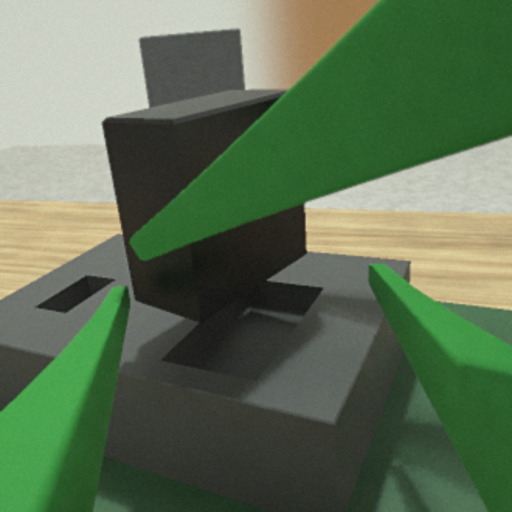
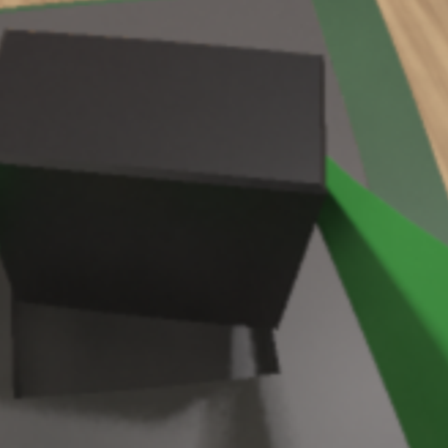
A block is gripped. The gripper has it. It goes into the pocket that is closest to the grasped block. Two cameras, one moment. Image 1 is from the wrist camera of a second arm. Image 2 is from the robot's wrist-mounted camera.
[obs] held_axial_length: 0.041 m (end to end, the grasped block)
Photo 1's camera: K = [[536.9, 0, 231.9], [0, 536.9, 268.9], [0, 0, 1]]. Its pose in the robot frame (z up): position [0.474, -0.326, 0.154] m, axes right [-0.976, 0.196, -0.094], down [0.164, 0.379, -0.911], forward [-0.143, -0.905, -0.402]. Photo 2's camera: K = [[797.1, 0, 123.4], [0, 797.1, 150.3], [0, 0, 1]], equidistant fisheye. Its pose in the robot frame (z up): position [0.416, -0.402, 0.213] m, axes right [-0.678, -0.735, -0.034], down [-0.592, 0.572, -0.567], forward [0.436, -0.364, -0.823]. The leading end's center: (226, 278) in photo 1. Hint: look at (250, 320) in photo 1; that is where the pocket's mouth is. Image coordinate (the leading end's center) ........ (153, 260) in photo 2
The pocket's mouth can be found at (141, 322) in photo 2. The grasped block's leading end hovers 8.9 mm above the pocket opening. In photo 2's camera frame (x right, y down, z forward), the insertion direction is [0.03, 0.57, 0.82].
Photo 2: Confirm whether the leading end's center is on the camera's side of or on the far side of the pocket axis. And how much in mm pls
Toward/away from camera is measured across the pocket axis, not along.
far side, 7 mm
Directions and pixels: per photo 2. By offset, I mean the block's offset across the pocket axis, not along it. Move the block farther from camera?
No
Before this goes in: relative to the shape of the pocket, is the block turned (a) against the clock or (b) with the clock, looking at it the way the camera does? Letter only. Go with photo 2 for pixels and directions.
b
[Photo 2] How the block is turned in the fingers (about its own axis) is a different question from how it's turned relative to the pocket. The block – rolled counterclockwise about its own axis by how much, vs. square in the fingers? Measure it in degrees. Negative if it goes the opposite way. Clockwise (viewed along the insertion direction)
-12.6
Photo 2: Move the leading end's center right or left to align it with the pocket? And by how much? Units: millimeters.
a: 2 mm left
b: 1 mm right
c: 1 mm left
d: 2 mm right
a
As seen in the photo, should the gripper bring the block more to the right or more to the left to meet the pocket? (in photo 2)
It should bring it more to the left.
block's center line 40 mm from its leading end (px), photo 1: (207, 105)
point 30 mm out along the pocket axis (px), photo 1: (238, 198)
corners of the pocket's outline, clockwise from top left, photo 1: (160, 360), (245, 278), (324, 287), (256, 381)
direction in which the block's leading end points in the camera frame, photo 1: [0.09, 0.91, 0.40]
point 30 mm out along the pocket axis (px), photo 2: (137, 235)
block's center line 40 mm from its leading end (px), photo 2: (152, 103)
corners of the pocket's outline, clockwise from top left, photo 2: (10, 271), (258, 249), (280, 373), (13, 398)
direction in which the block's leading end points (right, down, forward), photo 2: [0.03, 0.57, 0.82]
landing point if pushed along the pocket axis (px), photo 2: (153, 284)
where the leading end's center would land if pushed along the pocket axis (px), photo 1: (230, 311)
